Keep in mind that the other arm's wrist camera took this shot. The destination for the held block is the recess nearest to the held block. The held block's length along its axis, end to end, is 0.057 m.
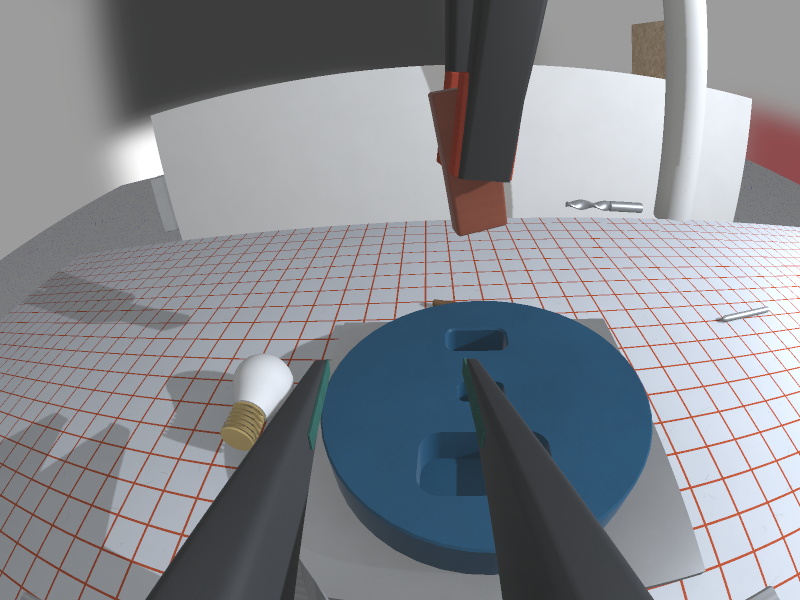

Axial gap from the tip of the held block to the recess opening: 58.1 mm
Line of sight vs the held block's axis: 64.7°
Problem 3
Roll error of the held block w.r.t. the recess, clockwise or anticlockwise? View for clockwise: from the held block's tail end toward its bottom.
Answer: Anticlockwise
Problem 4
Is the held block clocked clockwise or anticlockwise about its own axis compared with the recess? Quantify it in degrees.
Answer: Anticlockwise, 14.9°
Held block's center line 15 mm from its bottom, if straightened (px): [480, 191]
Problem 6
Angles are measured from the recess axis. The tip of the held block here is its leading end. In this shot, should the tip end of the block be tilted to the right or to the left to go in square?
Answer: It should be tilted to the left.
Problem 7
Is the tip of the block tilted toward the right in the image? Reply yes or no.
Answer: yes
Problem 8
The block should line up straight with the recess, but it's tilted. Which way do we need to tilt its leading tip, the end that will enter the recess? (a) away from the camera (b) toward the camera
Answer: b
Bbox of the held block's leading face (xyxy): [454, 218, 506, 236]
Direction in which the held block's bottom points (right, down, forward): [0.21, 0.82, 0.54]
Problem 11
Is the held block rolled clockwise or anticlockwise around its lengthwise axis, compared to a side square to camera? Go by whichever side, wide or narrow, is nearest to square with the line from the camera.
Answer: Anticlockwise
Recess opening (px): [476, 338]
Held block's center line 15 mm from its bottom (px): [475, 192]
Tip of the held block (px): [479, 227]
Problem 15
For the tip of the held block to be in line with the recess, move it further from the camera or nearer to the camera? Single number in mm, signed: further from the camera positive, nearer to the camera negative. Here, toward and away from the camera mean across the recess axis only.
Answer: 1.0
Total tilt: 7.8°
